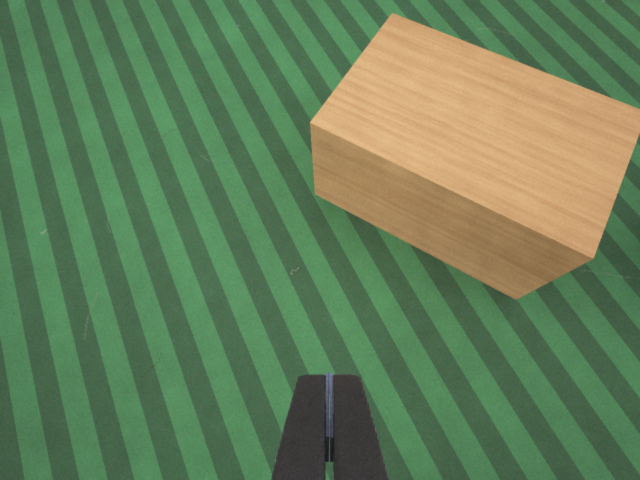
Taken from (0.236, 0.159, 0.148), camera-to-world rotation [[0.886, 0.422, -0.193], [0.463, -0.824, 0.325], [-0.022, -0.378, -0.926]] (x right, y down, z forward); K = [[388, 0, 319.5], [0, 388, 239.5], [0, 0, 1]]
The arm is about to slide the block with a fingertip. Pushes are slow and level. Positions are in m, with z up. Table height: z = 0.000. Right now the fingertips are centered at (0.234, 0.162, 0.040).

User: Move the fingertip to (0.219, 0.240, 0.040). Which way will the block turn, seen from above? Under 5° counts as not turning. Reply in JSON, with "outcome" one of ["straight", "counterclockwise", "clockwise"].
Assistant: {"outcome": "clockwise"}

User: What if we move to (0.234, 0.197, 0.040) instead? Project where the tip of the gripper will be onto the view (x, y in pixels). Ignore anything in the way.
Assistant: (383, 269)

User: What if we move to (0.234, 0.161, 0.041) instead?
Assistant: (327, 385)
